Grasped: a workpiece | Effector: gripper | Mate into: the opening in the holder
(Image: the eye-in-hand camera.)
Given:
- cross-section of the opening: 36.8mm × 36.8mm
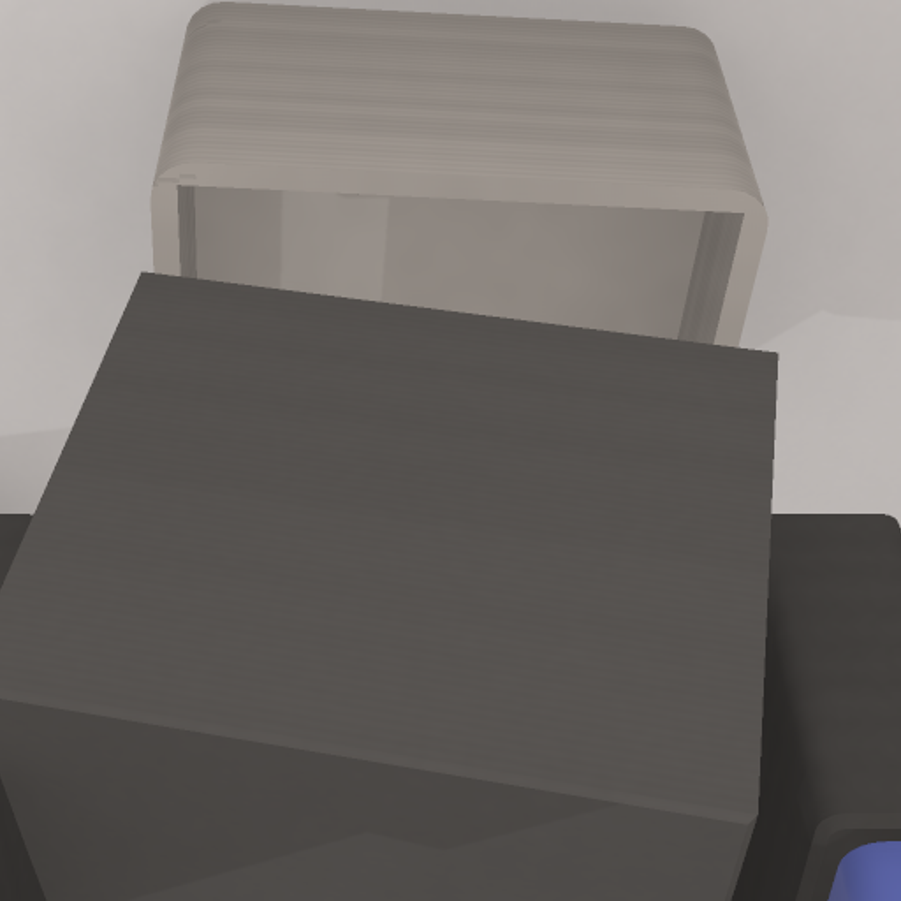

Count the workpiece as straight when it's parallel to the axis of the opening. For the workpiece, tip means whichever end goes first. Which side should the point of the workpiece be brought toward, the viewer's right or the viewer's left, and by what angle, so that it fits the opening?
The viewer's left, 11°
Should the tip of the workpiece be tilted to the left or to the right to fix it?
The tip should be tilted to the left.
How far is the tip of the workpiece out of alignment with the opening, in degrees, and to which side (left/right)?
11 degrees, right
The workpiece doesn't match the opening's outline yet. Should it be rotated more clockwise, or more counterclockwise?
It should be rotated more clockwise.
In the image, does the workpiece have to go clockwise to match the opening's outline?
Yes.
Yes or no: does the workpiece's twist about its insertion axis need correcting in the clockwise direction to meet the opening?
Yes
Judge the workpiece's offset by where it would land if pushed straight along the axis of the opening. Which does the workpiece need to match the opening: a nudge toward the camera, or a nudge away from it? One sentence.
It needs a nudge away from the camera.
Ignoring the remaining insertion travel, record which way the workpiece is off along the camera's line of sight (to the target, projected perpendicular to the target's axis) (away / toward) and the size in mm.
Toward, 3.9 mm
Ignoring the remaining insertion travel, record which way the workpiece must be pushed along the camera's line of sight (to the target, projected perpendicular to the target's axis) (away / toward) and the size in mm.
Away, 3.9 mm
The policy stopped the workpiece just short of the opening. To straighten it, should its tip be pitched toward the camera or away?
Its tip should be pitched away from the camera.
